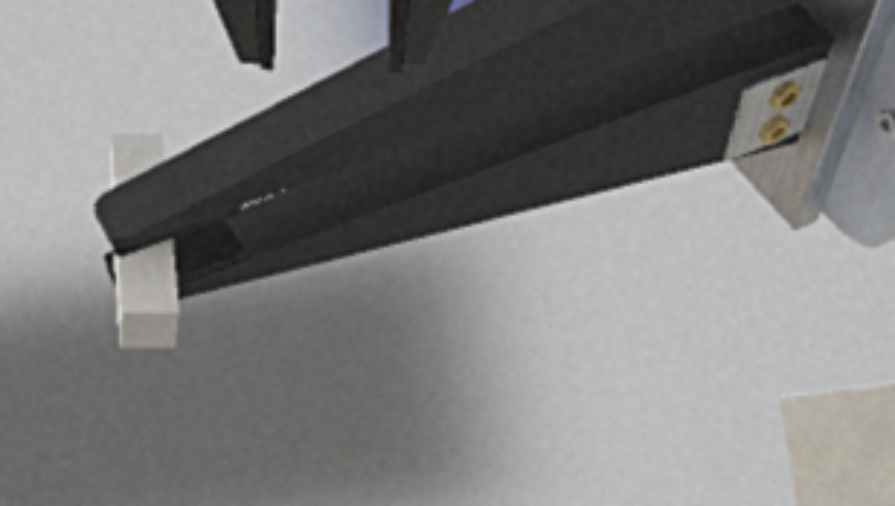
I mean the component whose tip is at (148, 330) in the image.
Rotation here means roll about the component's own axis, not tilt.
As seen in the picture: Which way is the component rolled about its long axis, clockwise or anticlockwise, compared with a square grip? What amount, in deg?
clockwise, 9 degrees

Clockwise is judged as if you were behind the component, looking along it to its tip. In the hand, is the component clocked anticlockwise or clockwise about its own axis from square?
anticlockwise

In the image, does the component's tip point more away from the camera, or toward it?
toward
